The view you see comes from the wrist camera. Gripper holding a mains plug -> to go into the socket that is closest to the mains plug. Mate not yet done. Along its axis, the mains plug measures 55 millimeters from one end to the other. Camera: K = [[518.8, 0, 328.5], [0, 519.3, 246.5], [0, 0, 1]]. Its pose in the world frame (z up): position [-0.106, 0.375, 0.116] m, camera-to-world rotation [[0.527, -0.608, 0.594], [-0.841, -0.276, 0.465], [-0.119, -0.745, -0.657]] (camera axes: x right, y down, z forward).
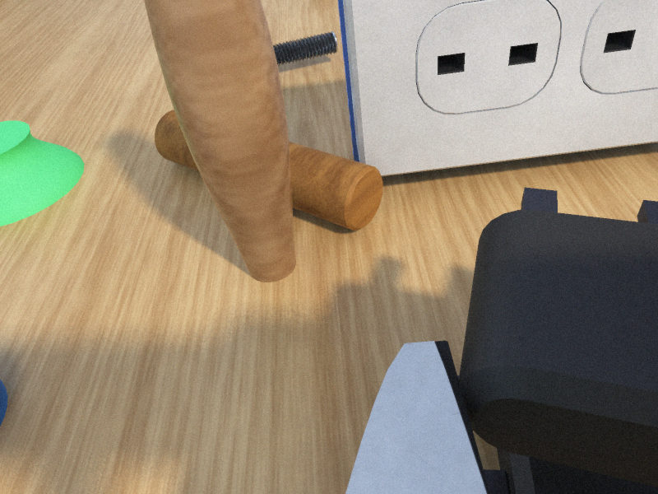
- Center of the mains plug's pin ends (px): (596, 201)
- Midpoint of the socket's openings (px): (486, 59)
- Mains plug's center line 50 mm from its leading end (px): (622, 418)
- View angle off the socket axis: 28.0 degrees
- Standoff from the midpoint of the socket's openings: 73.3 mm
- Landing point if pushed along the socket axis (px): (493, 61)
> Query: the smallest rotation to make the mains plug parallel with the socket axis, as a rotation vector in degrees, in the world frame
[1, -1, 20]
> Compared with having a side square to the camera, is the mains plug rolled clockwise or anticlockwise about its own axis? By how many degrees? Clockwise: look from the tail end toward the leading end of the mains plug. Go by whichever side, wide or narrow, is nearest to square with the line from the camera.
Clockwise, 18.6 degrees
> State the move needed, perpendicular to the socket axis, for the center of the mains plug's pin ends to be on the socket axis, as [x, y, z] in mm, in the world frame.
[-1.3, 1.8, 0.9]
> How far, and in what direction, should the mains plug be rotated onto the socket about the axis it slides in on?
2.6 degrees counterclockwise
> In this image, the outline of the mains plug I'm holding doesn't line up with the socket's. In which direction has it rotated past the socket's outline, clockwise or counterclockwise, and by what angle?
Clockwise, 2.6°.
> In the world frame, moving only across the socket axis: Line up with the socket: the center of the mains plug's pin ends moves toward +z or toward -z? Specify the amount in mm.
+z, 0.9 mm
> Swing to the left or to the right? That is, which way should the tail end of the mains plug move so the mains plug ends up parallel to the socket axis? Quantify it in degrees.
Right, 19.7 degrees
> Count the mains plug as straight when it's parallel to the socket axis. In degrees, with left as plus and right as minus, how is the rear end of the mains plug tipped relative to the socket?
+19.7°
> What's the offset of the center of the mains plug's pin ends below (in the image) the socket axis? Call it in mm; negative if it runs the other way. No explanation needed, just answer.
+0.7
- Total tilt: 19.7 degrees
